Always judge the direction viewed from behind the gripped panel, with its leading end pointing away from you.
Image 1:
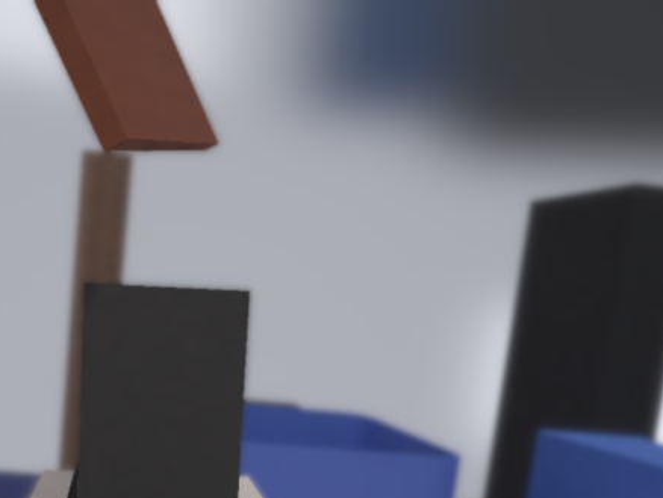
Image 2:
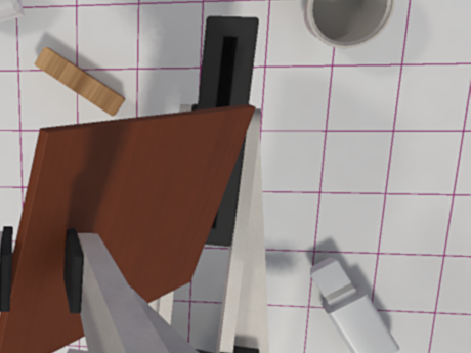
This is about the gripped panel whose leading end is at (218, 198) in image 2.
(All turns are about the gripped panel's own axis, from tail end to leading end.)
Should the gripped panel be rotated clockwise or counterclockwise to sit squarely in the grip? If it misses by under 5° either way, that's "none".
Counterclockwise

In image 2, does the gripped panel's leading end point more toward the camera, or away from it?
Away

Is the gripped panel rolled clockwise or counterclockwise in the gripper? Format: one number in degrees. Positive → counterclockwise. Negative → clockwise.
-13
